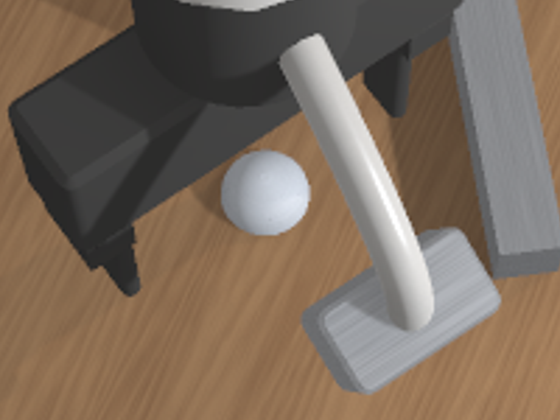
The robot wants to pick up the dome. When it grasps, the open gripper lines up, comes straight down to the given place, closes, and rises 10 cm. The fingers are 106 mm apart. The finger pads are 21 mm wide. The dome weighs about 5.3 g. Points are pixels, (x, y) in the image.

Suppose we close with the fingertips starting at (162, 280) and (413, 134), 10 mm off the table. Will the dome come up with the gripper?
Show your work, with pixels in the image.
Way in: clear.
The fingers overlap it by 7 mm from their tips.
They meet a corner or a slope.
That's too steep for friction to hold.
Answer: No
